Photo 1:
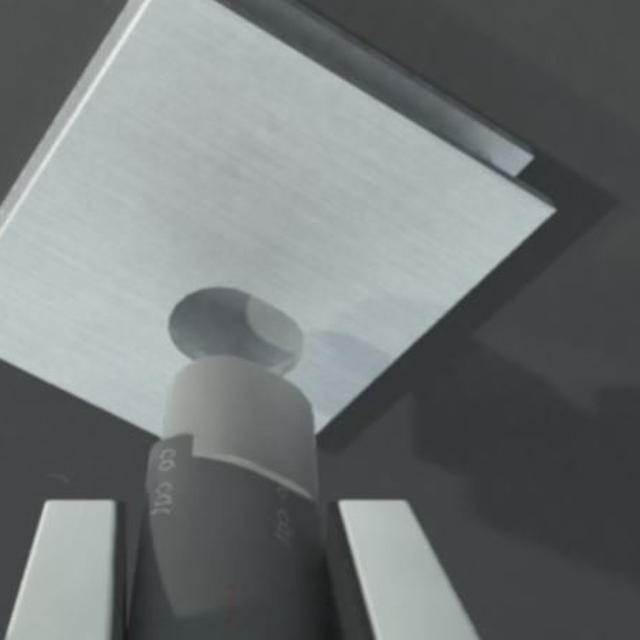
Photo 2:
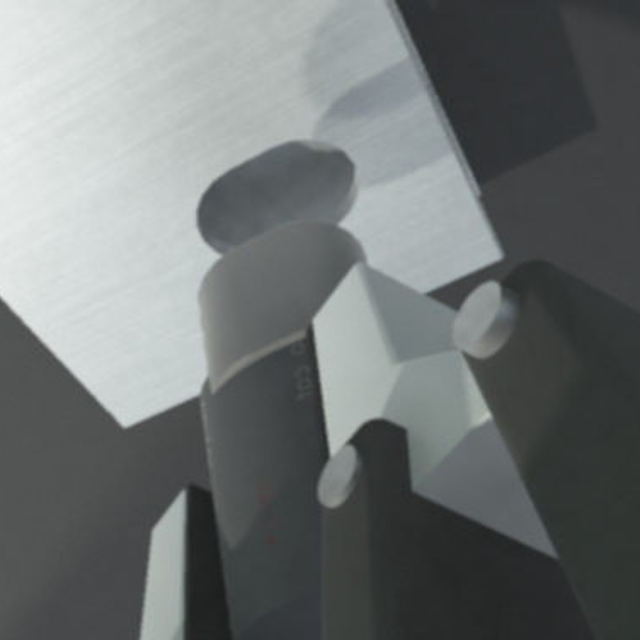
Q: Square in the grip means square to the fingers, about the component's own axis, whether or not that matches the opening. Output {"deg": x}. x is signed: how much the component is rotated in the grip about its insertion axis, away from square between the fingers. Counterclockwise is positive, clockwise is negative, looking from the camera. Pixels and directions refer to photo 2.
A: {"deg": -29.3}
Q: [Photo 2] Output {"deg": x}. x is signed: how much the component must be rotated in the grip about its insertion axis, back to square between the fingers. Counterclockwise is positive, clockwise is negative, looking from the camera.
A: {"deg": 29.3}
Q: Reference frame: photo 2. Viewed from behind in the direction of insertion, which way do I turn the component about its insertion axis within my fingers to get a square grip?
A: Anticlockwise
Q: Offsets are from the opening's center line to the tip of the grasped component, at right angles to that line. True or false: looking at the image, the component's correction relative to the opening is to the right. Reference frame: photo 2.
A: True
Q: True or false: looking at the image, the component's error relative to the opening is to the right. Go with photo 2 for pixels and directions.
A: False
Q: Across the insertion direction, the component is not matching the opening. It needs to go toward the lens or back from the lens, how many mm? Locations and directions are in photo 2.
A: Back from the lens, 2.4 mm.
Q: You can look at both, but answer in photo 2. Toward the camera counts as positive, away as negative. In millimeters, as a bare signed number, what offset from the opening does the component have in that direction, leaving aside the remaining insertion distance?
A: 2.4
